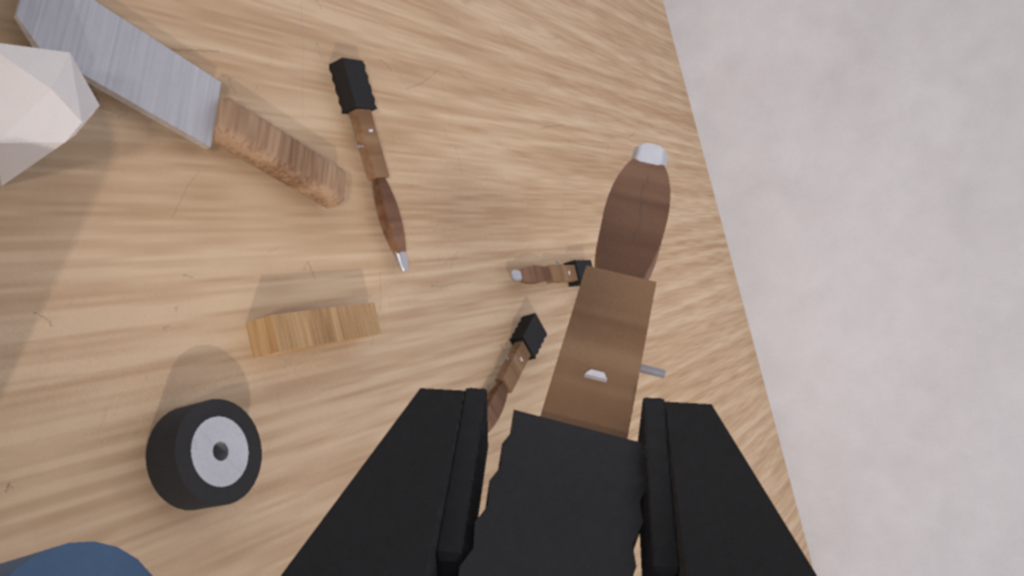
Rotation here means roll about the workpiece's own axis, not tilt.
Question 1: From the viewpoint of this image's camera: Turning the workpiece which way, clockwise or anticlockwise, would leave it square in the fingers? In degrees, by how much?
7° anticlockwise
